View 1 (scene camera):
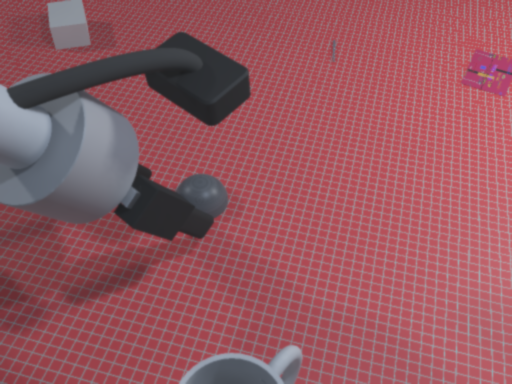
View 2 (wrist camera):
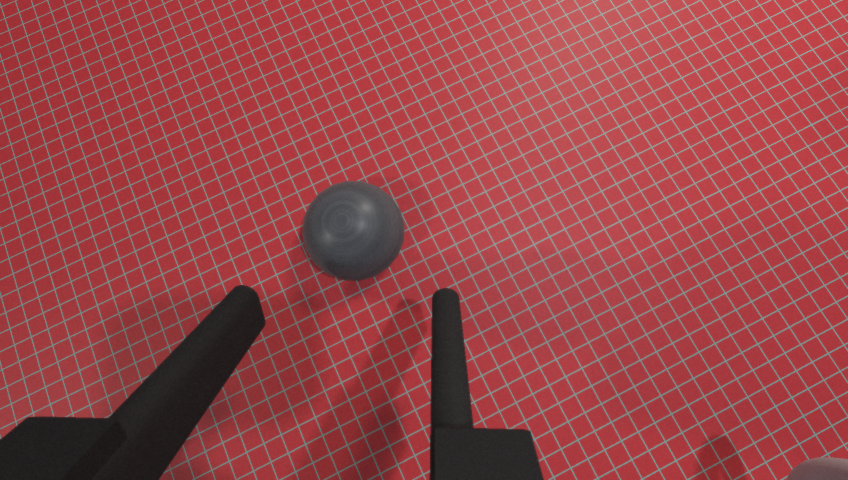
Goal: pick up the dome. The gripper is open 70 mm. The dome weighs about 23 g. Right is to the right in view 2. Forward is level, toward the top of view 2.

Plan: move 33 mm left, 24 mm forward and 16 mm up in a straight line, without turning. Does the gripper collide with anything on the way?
No.
